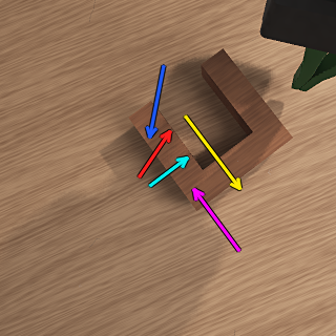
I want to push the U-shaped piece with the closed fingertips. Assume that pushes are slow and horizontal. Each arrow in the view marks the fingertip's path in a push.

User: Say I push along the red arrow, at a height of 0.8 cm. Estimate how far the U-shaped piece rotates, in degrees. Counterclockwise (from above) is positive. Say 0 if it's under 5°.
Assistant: -17

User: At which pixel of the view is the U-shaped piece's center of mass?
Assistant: (215, 137)

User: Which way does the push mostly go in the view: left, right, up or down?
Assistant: up
